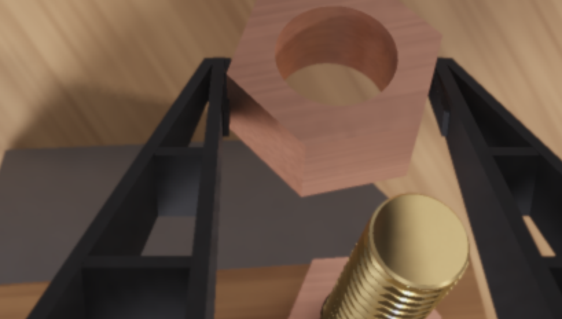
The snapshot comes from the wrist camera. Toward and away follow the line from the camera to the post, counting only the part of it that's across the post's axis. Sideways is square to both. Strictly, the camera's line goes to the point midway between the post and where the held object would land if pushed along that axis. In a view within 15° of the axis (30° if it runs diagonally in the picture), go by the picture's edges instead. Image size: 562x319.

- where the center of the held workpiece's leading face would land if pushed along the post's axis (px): (313, 153)
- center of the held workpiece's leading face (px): (329, 109)
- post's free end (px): (420, 238)
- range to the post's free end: 14.3 cm
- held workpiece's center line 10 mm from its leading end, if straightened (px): (344, 70)
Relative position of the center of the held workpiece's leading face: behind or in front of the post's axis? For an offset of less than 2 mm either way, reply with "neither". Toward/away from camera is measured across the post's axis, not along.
behind
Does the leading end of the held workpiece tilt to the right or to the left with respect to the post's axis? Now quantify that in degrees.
right, 6.9 degrees
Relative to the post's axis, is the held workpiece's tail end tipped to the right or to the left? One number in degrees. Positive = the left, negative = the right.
6.9
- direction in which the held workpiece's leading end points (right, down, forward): [0.00, 0.58, 0.81]
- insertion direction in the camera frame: [-0.13, 0.57, 0.81]
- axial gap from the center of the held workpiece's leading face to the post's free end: 13 mm
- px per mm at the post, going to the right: 6.9
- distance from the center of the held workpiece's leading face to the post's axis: 21 mm
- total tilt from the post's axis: 7.5 degrees
